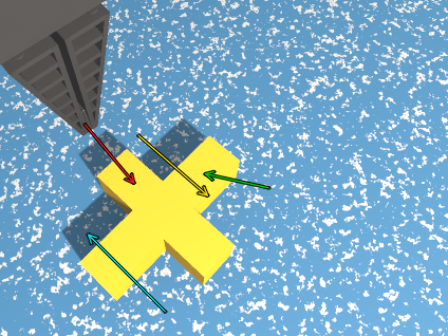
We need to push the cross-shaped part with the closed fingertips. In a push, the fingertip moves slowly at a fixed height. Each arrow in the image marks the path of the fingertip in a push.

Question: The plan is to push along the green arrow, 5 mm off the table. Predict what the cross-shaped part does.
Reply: It slides, and turns counterclockwise by about 25° (seen from above).
